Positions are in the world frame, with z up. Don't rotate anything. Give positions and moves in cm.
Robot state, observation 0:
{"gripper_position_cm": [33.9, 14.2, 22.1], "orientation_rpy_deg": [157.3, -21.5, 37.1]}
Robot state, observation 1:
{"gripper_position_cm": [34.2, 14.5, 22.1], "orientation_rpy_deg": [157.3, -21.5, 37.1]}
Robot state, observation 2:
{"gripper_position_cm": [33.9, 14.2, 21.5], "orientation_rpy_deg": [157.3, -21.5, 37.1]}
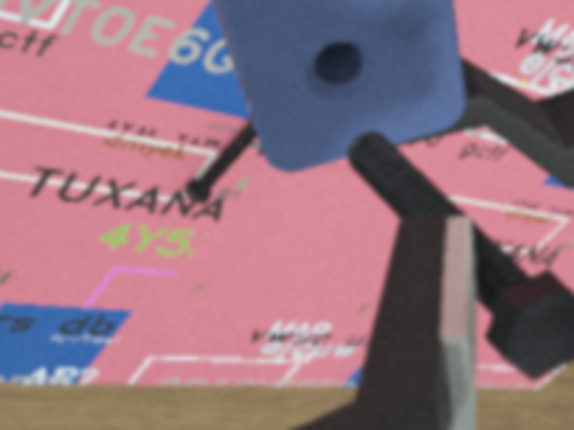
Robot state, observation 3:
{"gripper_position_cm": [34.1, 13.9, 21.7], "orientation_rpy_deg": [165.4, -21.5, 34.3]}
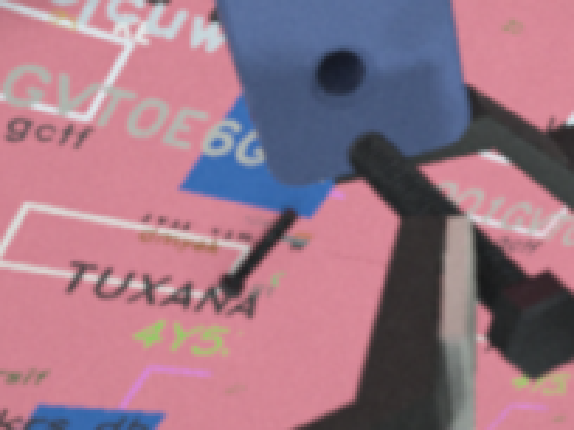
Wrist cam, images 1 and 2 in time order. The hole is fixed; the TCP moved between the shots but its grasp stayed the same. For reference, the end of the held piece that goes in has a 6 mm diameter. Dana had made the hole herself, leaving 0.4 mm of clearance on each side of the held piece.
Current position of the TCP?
[34.1, 13.9, 21.7]

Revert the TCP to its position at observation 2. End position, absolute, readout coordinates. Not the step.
[33.9, 14.2, 21.5]

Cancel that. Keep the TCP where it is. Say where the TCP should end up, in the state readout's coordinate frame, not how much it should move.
[34.1, 13.9, 21.7]
